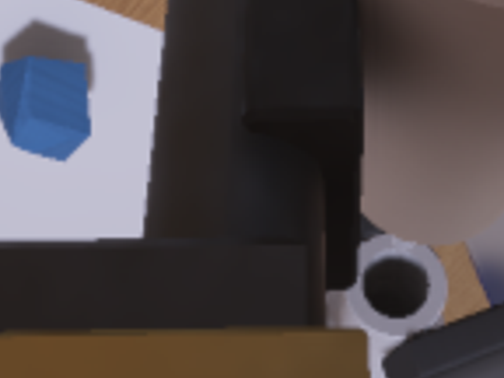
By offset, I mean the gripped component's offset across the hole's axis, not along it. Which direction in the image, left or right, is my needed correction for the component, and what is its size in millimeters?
Right, 1.0 mm
